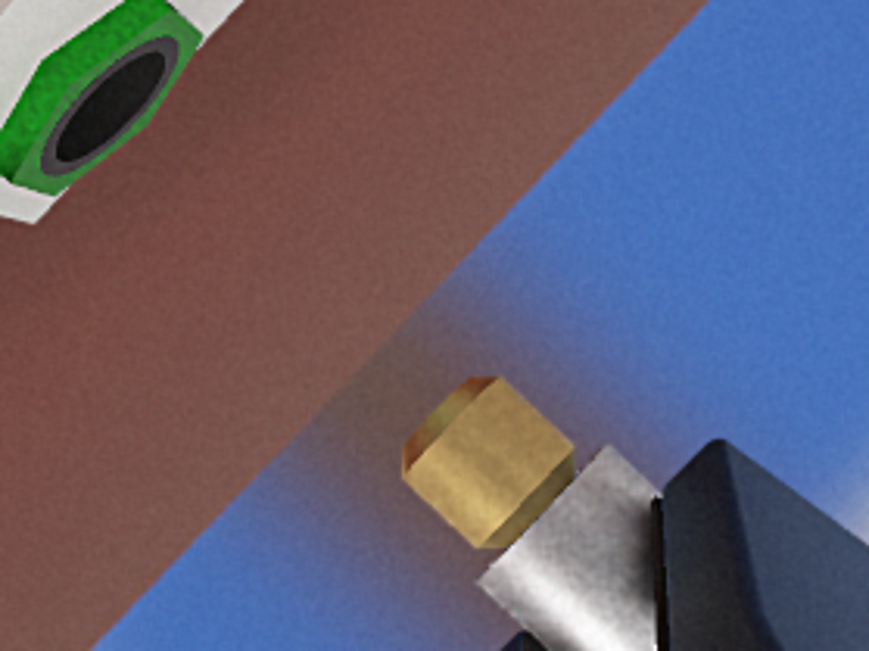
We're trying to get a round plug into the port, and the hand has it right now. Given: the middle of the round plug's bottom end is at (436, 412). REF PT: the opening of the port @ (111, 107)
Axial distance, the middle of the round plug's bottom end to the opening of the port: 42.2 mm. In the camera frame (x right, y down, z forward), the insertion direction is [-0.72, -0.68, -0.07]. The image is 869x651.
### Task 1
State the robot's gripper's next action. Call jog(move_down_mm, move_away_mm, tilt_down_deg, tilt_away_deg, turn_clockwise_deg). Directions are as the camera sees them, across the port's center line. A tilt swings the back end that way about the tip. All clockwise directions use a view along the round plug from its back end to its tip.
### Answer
jog(-0.1, -0.1, 0, 0, 0)
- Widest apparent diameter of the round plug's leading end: 99 px
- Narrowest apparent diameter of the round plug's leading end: 6 px
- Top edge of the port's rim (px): (163, 54)
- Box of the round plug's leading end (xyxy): [402, 377, 471, 448]
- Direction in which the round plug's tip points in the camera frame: [-0.72, -0.69, -0.08]
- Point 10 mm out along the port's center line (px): (189, 180)
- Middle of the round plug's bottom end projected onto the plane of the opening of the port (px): (110, 107)
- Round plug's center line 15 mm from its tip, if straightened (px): (549, 518)
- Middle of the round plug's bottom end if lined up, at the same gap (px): (437, 412)
